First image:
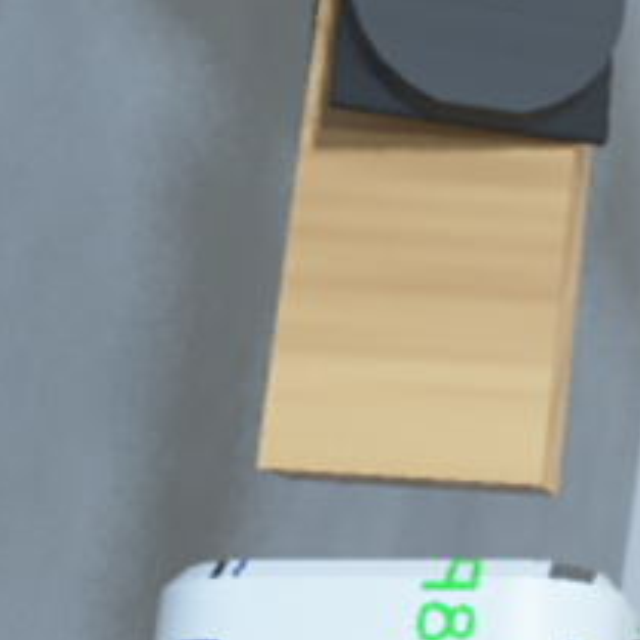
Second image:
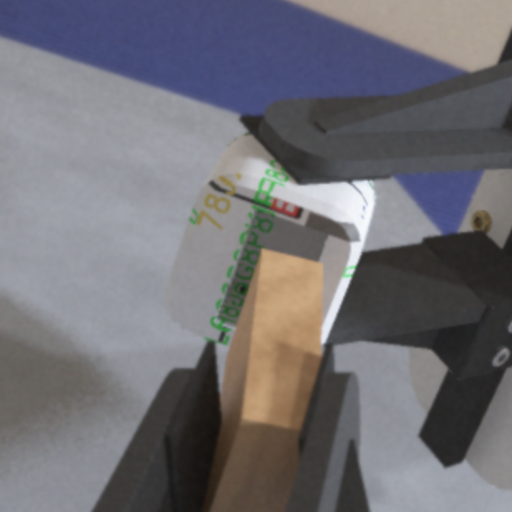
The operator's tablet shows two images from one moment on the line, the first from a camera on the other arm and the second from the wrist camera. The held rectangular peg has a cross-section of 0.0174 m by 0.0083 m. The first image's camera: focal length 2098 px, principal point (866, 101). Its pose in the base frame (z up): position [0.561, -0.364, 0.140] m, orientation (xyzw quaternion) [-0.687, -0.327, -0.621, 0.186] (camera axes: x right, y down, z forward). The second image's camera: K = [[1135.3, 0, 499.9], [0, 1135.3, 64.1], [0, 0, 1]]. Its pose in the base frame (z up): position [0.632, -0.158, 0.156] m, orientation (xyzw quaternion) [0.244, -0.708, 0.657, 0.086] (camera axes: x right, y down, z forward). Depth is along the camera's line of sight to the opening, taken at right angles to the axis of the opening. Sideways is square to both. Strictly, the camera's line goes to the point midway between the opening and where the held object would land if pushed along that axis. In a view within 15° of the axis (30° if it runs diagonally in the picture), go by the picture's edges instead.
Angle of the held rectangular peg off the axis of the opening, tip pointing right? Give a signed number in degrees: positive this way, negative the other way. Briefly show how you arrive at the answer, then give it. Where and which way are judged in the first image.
Tip at (411, 482)
20 mm back along its center line: (447, 174)
If it were straight, that would be at (438, 187)
The difference has a component of 7.9 px right
At about 15.38 px/mm, that's 7.9 / 15.38 = 0.5 mm
Its back end leans asin(0.5 / 20) = 1° that way, so its tip points left
Answer: -1

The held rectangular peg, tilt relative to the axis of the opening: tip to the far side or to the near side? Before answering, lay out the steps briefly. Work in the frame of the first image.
Tip at (411, 482)
20 mm back along its center line: (447, 174)
If it were straight, that would be at (438, 187)
The difference has a component of 17.3 px to the near side
At about 5.49 px/mm, that's 17.3 / 5.49 = 3.2 mm
Its back end leans asin(3.2 / 20) = 9° that way, so its tip points to the far side
Answer: Far side

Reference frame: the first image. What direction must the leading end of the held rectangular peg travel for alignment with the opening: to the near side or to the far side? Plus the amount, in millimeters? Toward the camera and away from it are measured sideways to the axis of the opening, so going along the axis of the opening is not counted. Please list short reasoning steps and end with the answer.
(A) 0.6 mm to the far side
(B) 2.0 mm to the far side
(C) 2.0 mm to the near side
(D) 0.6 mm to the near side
The first image: tip at (411, 482), opening at (413, 590)
The second image: tip at (274, 310), opening at (270, 279)
Let g be the gap along the axis, d the offset away from the first image's camera, and s the offset to the right in the first image
s ≈ -0.7 mm
In the first image it looks 6.6 mm out along the axis: 0.98 g - 0.18 d = 6.6
In the second image it looks 2.1 mm across the axis (right is positive): -0.97 d - 0.24 s = 2.1
Solving: g = 6.4 mm, d = -2.0 mm
Answer: B

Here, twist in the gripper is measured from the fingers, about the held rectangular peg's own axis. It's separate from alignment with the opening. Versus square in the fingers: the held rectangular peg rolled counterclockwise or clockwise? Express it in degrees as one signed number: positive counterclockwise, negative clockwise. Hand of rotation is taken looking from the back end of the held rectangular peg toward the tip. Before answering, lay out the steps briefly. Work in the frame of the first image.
Across its tip, its midline runs from (274, 474) to (549, 490)
Square in the fingers, that would run from (270, 470) to (547, 494)
So it's rolled about 20° clockwise
Answer: -20

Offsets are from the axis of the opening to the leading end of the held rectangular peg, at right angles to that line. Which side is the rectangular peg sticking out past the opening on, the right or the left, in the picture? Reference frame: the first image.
left

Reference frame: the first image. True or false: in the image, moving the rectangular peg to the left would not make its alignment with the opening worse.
False

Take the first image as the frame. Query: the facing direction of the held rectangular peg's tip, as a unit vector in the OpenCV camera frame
[-0.06, 0.96, -0.26]

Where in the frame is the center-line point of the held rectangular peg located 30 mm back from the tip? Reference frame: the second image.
(261, 457)

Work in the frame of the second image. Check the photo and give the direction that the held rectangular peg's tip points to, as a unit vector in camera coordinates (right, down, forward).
[-0.14, -0.34, 0.93]

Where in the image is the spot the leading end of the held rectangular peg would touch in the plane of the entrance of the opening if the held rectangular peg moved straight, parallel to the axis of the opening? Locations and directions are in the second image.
(283, 285)

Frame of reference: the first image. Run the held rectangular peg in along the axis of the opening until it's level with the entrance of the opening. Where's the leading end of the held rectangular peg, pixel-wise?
(402, 584)
